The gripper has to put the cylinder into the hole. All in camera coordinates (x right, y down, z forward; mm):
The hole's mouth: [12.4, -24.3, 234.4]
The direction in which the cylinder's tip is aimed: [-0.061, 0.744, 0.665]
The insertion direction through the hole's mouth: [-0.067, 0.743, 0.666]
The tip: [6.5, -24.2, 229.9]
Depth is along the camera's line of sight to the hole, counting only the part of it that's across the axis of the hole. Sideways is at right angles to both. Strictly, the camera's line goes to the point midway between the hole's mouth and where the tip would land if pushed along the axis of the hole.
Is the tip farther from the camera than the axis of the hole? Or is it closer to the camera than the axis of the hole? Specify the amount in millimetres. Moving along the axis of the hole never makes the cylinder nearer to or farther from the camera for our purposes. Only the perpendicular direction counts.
4 mm closer
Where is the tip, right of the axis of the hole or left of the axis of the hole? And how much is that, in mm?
6 mm left
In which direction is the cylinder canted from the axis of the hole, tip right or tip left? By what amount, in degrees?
0 degrees
